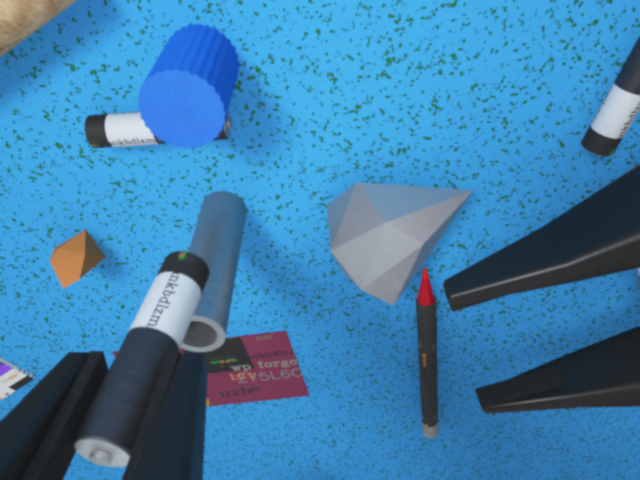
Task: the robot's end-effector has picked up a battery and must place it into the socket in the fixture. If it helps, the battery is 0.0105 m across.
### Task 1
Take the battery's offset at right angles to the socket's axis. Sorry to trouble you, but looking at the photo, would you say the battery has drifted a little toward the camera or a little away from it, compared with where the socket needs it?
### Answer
toward
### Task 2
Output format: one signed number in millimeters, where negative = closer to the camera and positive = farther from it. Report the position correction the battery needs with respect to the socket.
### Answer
37.2
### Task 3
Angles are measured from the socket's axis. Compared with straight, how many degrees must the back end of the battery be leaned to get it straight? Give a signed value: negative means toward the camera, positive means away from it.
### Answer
-3.6°
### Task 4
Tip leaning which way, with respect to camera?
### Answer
Toward the camera.
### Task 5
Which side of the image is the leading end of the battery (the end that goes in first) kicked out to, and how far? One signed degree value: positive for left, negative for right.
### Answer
-7.1°
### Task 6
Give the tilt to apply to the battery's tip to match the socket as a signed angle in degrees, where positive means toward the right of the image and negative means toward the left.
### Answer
-7.1°
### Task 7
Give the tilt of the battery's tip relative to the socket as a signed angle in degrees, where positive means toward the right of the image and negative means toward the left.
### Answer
+7.1°
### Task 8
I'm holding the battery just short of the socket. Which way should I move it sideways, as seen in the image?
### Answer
Right.
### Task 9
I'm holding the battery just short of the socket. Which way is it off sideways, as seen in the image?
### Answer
Left.
